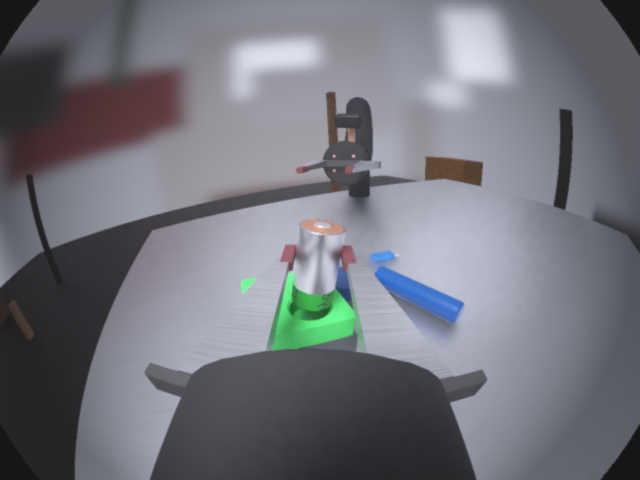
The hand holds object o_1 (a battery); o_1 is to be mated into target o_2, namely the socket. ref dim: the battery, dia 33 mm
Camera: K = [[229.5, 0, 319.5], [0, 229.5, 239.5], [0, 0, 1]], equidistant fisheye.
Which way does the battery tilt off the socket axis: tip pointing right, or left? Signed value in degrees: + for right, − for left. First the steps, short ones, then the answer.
Tip at (311, 298)
50 mm back along its center line: (320, 240)
If it were straight, that would be at (312, 240)
The difference has a component of 8.0 px right
At about 1.42 px/mm, that's 8.0 / 1.42 = 5.6 mm
Its rear end leans asin(5.6 / 50) = 6° that way, so its tip points left
Final answer: -6
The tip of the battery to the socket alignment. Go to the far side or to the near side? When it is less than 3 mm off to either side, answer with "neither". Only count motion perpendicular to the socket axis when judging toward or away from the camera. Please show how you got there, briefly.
Tip at (311, 298), socket at (309, 305)
Gap along the axis ≈ 8.1 mm
Pushed straight in, it lands at (311, 306)
Its miss has a component of 0.5 px to the near side
Scale that way ≈ 0.73 px/mm
Offset = 0.5 / 0.73 = 0.7 mm
Final answer: neither
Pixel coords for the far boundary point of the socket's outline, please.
(309, 294)
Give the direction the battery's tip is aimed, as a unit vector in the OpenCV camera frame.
[-0.13, 0.93, 0.35]
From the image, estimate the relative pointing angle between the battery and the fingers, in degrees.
92
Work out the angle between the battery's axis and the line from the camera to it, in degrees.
55
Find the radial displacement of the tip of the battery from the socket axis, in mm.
1.9
